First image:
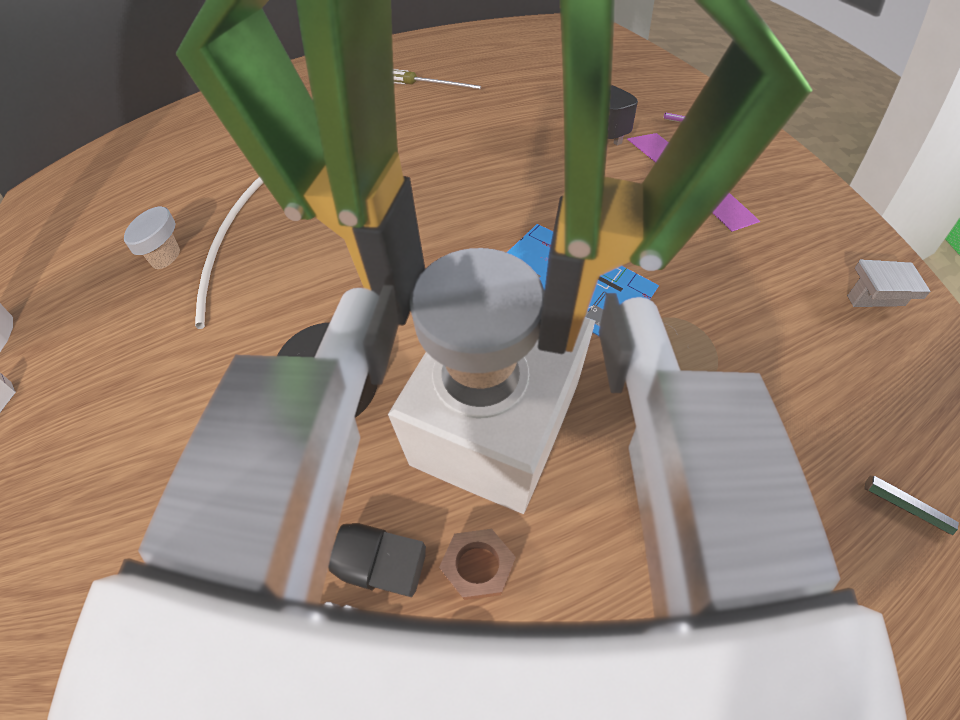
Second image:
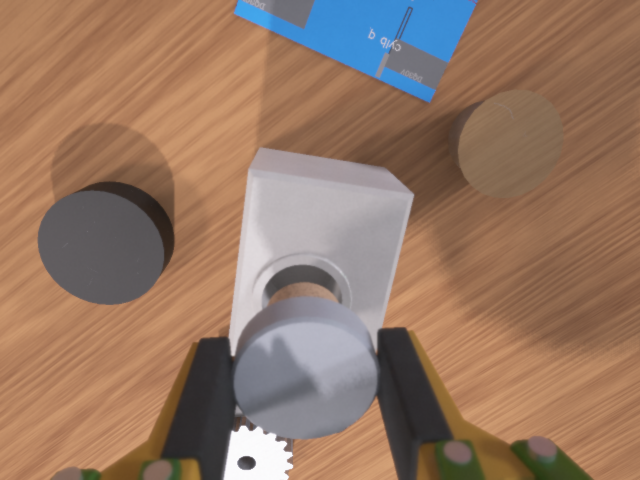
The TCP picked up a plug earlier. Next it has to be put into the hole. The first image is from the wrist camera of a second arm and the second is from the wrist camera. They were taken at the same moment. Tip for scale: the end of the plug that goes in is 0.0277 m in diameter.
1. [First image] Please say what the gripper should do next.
It's lined up and straight, so guide it straight in.

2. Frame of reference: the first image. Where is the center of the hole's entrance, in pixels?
(480, 372)

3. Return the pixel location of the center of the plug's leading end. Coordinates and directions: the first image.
(480, 356)

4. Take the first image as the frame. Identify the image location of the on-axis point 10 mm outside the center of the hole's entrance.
(479, 356)

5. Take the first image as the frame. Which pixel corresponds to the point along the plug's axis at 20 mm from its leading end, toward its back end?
(478, 321)

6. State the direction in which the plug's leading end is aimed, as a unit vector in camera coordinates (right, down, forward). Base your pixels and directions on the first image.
[0.03, 0.53, 0.85]

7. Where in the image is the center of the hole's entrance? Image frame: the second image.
(301, 301)

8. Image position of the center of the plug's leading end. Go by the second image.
(303, 316)

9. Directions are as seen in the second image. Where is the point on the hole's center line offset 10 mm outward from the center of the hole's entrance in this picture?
(302, 316)

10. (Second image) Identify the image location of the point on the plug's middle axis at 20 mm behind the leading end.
(304, 353)

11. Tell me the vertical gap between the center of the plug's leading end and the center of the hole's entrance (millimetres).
10.5 mm

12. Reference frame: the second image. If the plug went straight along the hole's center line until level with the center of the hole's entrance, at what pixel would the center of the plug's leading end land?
(302, 301)

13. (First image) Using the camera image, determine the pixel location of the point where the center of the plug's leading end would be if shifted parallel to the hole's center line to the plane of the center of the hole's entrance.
(481, 372)

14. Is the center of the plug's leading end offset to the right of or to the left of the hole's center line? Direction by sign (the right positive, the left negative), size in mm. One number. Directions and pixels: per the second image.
0.2
